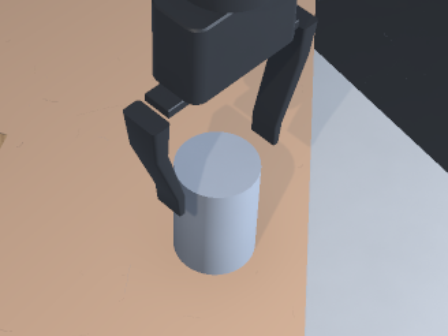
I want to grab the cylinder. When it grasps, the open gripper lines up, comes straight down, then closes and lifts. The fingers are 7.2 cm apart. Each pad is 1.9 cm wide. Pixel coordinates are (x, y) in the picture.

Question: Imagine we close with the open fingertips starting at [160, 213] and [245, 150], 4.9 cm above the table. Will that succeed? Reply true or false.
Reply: true
